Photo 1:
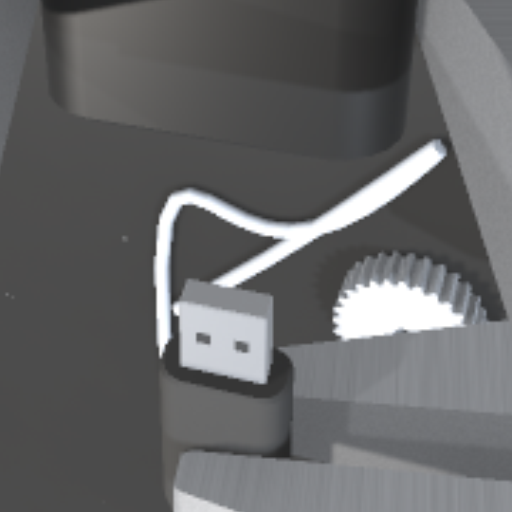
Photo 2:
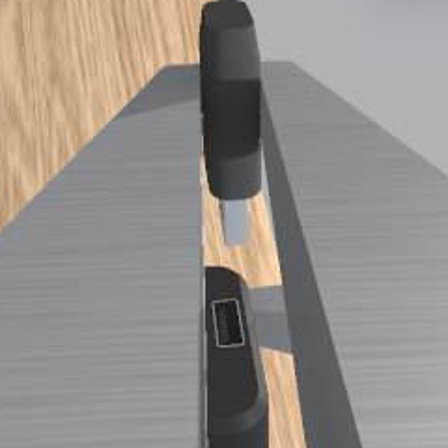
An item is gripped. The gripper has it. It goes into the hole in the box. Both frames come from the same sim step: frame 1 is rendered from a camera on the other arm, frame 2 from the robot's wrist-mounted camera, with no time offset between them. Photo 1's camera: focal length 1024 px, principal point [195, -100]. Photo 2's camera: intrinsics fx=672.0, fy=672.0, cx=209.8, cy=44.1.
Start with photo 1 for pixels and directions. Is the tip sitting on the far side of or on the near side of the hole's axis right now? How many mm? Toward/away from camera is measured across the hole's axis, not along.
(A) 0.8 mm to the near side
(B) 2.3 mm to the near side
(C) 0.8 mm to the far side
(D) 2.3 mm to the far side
B
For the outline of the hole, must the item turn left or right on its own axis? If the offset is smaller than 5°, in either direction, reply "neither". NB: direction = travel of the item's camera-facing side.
neither
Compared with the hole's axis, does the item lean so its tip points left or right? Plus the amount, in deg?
0.0°
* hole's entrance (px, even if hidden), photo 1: [199, 117]
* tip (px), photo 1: [226, 298]
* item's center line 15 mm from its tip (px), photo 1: [226, 378]
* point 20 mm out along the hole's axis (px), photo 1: [201, 241]
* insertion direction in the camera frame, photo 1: [-0.01, -0.91, -0.41]
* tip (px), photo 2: [233, 226]
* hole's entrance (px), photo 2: [227, 322]
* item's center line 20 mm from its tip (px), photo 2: [230, 136]
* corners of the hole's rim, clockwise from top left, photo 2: [213, 302], [236, 300], [243, 343], [218, 346]
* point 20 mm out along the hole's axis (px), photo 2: [225, 246]
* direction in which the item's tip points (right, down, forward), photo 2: [0.04, 0.93, 0.37]
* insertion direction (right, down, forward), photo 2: [0.04, 0.93, 0.37]
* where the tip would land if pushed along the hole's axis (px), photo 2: [236, 335]
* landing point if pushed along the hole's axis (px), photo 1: [226, 128]
